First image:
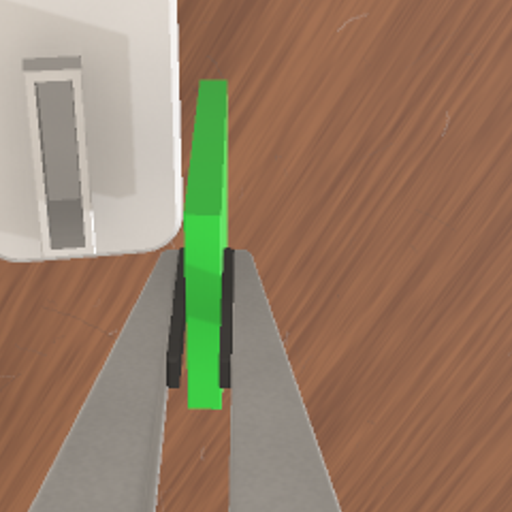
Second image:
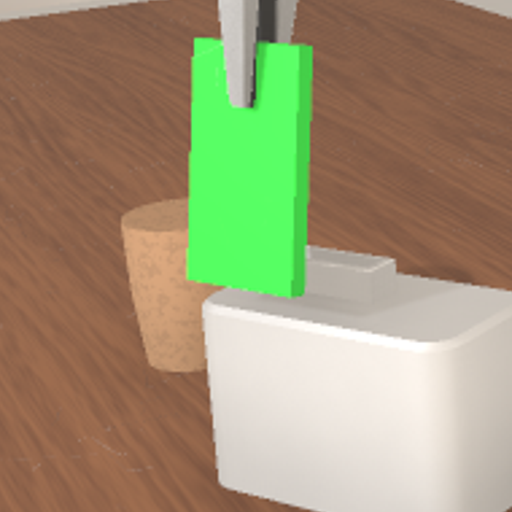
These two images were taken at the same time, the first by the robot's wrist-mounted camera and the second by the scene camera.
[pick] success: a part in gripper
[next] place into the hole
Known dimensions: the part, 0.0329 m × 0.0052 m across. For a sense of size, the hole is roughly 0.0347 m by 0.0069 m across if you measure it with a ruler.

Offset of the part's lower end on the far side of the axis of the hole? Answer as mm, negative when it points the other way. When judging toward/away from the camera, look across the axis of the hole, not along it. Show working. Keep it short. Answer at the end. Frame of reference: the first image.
The first image: tip at (214, 160), hole at (61, 168)
The second image: tip at (244, 287), hole at (321, 254)
Let g be the gap along the axis, d the offset away from the first image's camera, and s the offset to the right in the first image
s ≈ 29.2 mm
In the first image it looks 0.0 mm out along the axis: 0.38 g + 0.91 d - 0.17 s = 0.0
In the second image it looks -6.2 mm out along the axis: 0.95 g + 0.15 d - 0.26 s = -6.2
Solving: g = 0.6 mm, d = 5.2 mm
=> +5.2

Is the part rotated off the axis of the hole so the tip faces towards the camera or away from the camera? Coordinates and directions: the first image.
Away

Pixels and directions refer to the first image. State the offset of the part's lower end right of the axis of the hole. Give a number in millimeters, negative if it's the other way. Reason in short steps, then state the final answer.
Tip at (214, 160), hole at (61, 168)
Gap along the axis ≈ 0.6 mm
Pushed straight in, it lands at (213, 159)
Its miss has a component of 150.3 px right
Scale that way ≈ 5.16 px/mm
Offset = 150.3 / 5.16 = 29.1 mm
=> +29.1

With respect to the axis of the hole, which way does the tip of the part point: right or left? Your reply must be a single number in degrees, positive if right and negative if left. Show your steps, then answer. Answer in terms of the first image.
Tip at (214, 160)
50 mm back along its center line: (205, 285)
If it were straight, that would be at (264, 283)
The difference has a component of 57.8 px left
At about 6.47 px/mm, that's 57.8 / 6.47 = 8.9 mm
Its rear end leans asin(8.9 / 50) = 10° that way, so its tip points right
=> +10
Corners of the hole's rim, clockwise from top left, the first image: (34, 82), (72, 80), (85, 247), (50, 250)
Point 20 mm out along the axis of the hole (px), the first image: (64, 212)
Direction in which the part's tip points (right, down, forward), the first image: [-0.01, -0.48, 0.88]
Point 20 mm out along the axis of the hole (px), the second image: (314, 179)
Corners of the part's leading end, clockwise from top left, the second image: (187, 279), (201, 277), (304, 295), (291, 298)
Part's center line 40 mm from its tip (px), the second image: (249, 122)
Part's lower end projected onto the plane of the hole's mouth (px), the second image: (245, 289)

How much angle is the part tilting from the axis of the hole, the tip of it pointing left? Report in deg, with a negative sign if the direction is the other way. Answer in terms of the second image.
+7

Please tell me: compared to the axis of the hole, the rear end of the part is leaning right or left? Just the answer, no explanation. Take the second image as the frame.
Right

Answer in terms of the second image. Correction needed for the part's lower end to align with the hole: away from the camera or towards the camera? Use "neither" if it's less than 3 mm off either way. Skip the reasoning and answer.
Away

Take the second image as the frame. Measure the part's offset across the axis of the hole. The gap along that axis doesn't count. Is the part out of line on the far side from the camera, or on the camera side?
On the camera side, 22.4 mm.
